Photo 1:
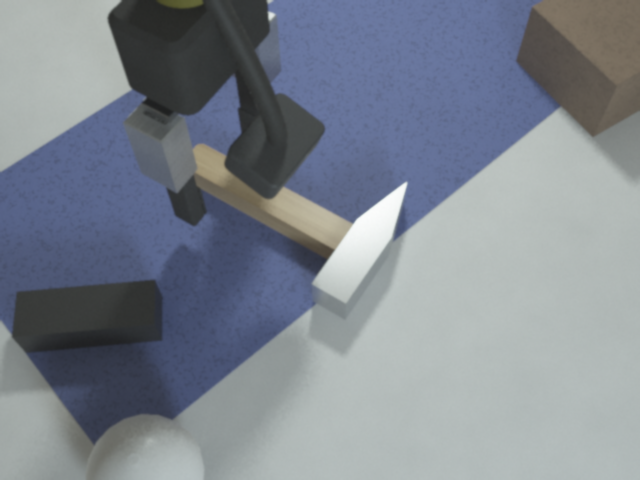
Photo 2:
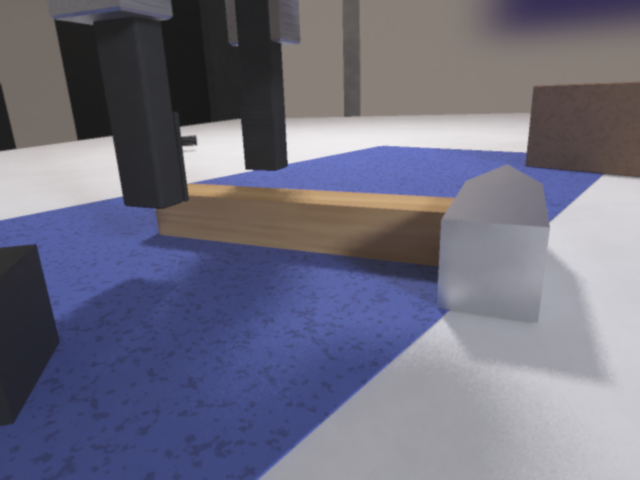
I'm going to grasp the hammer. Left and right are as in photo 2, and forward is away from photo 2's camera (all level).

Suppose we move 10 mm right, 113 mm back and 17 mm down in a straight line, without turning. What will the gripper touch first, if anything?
The hammer
